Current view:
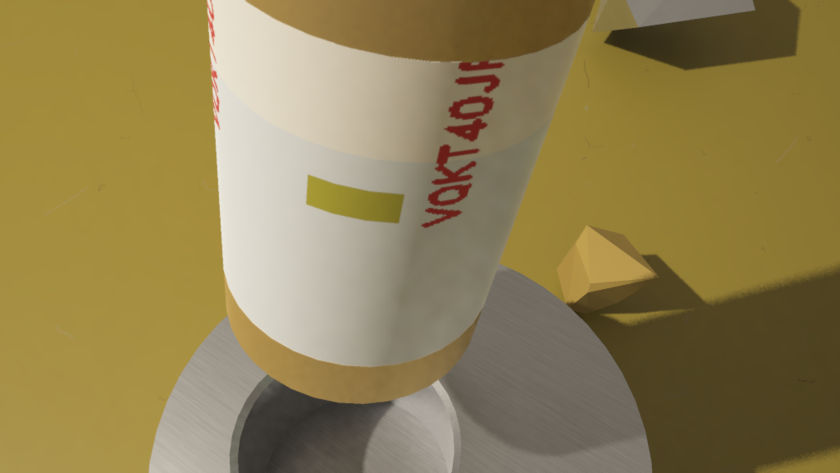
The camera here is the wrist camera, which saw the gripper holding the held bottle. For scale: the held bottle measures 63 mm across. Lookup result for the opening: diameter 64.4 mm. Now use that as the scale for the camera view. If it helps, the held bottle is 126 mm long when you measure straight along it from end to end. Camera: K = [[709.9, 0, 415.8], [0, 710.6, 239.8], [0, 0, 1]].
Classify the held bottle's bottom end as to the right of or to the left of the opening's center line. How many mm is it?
right, 9.0 mm
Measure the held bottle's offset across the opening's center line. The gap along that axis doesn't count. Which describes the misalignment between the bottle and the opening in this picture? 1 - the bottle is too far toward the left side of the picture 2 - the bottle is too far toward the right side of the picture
2
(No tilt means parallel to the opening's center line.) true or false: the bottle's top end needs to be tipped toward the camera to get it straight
true
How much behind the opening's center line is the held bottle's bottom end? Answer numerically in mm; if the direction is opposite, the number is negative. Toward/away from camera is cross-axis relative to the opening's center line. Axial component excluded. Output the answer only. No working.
+17.6
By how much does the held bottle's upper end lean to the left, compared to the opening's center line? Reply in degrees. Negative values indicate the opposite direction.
-10
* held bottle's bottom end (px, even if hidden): (353, 297)
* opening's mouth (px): (345, 442)
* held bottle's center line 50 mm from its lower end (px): (376, 145)
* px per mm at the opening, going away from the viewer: 3.3
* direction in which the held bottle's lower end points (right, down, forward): [-0.16, 0.68, 0.72]
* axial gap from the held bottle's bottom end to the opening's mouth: 50.7 mm
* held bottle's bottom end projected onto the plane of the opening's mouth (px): (365, 382)
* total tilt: 12 degrees
